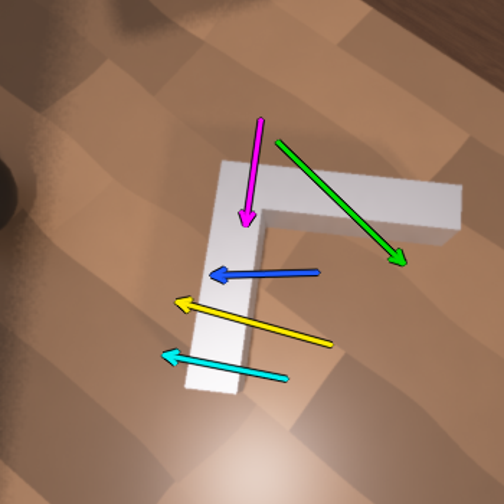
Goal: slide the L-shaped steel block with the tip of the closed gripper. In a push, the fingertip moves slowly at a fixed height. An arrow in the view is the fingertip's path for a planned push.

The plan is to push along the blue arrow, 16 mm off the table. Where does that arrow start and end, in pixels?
From [317, 272] to [213, 275]

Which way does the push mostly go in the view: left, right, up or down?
left

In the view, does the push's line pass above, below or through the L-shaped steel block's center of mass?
Below it

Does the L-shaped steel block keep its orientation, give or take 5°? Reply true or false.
false
